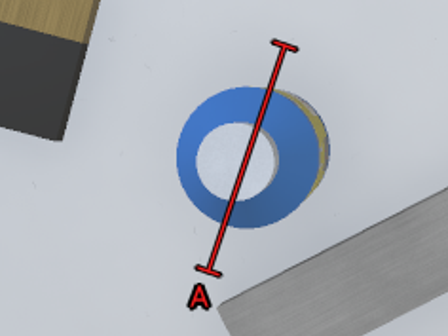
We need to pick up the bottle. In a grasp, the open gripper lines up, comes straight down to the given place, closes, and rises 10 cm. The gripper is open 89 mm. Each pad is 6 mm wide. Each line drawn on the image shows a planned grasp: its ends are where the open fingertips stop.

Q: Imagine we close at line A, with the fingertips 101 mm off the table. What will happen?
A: It's held firmly, and lifts cleanly.
